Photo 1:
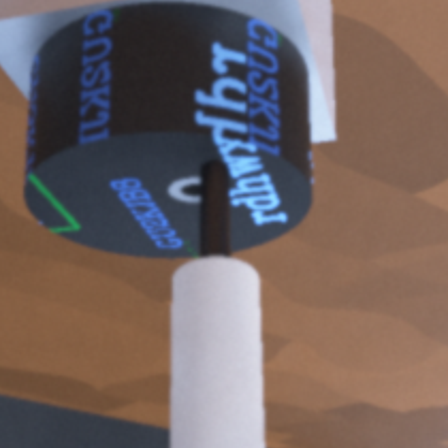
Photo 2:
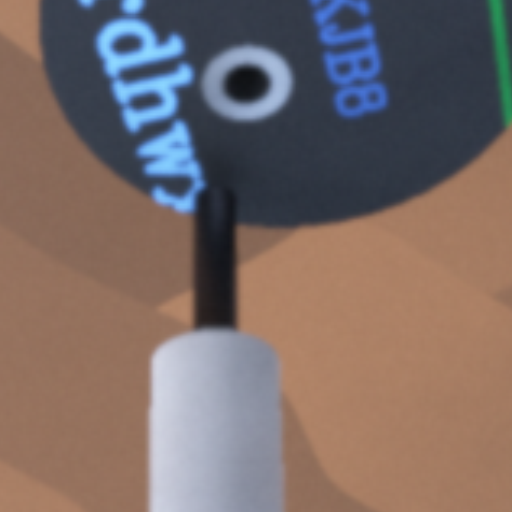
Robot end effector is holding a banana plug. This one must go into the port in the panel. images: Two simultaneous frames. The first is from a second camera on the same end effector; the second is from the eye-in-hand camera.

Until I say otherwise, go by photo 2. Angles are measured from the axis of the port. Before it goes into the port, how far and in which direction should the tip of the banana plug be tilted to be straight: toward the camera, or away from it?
11° away from the camera
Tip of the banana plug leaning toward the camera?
Yes
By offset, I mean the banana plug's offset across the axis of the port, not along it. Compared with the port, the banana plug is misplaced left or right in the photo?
Left
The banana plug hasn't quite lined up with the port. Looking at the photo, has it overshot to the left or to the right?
It has overshot to the left.
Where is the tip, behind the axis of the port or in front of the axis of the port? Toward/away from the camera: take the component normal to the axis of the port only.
behind
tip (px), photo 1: (214, 166)
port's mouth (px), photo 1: (194, 190)
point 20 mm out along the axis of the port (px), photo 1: (193, 321)
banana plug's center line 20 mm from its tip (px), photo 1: (215, 294)
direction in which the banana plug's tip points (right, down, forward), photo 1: [0.01, -0.90, 0.44]
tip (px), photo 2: (214, 193)
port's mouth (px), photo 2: (246, 83)
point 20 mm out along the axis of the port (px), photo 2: (254, 246)
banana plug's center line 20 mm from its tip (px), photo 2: (215, 384)
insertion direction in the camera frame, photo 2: [0.01, -0.79, 0.61]
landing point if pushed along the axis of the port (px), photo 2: (213, 180)
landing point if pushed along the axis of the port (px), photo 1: (214, 154)
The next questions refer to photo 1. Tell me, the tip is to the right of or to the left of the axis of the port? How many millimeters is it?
2.7 mm right
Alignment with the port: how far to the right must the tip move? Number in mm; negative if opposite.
-2.7
